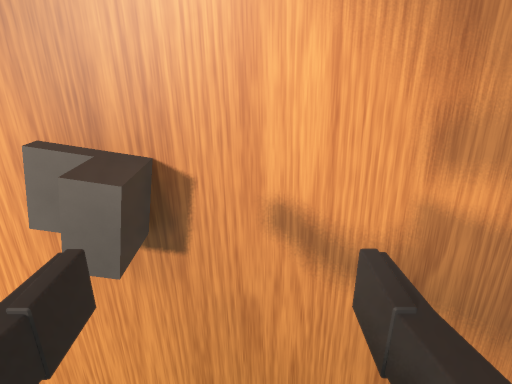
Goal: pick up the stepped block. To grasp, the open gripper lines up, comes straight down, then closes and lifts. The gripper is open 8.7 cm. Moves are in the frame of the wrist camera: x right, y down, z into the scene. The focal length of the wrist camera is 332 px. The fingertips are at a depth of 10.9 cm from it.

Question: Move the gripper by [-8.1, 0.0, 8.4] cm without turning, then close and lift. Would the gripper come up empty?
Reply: No.
